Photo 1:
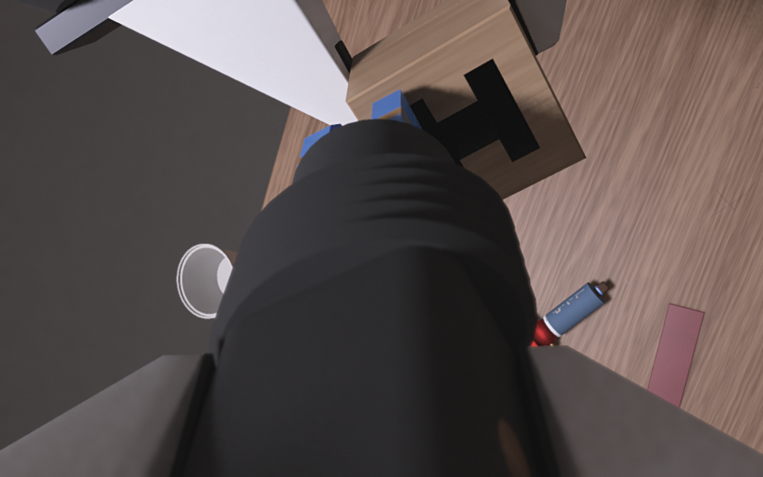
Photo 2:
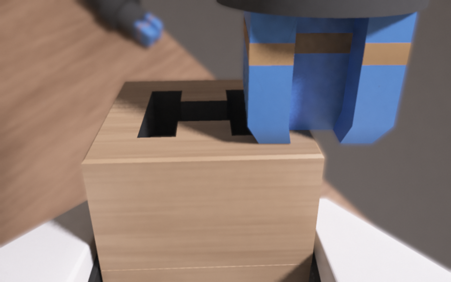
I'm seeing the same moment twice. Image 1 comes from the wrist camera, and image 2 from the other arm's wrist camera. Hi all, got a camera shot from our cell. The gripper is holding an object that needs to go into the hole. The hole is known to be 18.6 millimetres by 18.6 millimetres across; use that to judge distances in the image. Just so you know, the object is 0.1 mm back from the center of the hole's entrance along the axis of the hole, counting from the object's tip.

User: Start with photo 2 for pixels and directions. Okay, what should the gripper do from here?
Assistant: Turn the object 3 deg anticlockwise, as seen from its back end. Shift the object 15.7 mm to the left and 3.1 mm further from the camera. Then push it straight in.

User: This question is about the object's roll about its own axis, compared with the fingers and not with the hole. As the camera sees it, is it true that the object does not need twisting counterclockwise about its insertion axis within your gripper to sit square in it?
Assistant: Yes
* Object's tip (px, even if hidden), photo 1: [378, 150]
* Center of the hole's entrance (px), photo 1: [468, 131]
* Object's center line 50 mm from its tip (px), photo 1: [369, 333]
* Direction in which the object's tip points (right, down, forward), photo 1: [0.02, -0.53, 0.85]
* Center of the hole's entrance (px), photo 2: [203, 110]
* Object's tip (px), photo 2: [305, 120]
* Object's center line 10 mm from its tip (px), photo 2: [312, 54]
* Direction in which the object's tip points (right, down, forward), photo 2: [0.01, 0.89, 0.46]
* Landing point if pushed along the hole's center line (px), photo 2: [305, 121]
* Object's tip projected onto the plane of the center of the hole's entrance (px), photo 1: [378, 150]

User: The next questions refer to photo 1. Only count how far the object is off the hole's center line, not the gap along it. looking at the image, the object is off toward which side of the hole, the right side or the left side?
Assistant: the left side
